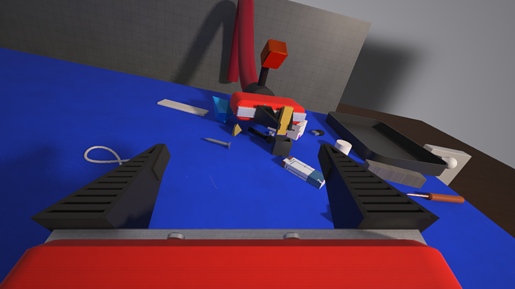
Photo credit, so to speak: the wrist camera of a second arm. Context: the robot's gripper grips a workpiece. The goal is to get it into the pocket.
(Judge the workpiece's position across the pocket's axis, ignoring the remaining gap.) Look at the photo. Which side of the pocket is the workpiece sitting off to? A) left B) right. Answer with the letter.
A

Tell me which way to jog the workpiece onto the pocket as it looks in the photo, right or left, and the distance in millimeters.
Right, 6.8 millimeters

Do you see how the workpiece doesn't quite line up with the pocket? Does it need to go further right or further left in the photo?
It needs to go further right.
